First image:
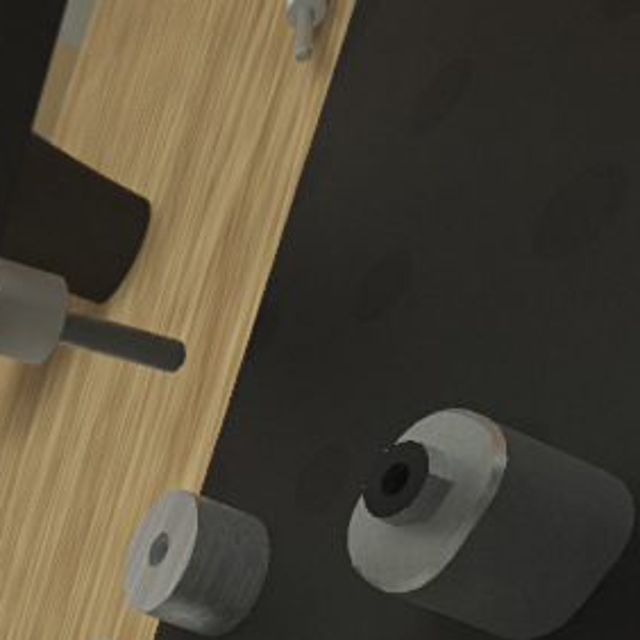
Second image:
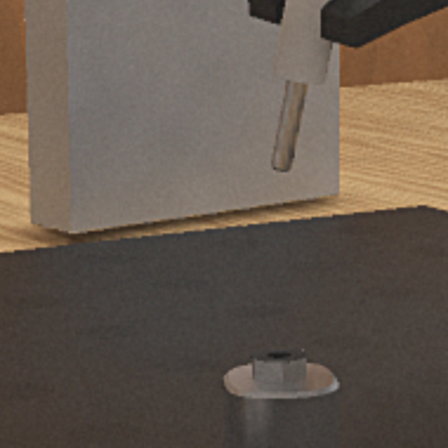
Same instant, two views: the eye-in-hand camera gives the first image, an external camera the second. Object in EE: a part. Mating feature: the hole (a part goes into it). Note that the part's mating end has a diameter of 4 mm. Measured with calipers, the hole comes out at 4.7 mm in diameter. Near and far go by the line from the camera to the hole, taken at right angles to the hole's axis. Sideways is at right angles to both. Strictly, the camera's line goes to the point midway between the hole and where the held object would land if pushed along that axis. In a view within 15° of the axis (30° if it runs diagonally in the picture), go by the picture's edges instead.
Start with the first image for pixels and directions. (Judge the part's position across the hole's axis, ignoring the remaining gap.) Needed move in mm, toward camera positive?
-1.1 mm

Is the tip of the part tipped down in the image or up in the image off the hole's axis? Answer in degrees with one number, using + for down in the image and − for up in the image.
-6

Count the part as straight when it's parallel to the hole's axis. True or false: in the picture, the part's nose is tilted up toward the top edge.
True

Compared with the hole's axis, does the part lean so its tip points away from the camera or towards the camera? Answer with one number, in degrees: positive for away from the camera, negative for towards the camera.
+10
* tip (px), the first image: (178, 358)
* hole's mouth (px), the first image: (394, 479)
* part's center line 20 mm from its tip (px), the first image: (29, 316)
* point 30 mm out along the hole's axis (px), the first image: (197, 396)
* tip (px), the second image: (280, 169)
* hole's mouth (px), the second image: (279, 355)
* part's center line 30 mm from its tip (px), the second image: (311, 14)
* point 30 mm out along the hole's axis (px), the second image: (278, 198)
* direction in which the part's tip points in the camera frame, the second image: [-0.22, 0.95, 0.20]
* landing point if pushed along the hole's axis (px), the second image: (281, 351)
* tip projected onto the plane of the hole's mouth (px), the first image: (413, 458)

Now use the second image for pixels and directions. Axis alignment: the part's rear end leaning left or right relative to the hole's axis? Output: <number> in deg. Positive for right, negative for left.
+11

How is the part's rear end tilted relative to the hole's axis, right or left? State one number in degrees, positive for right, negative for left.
+11
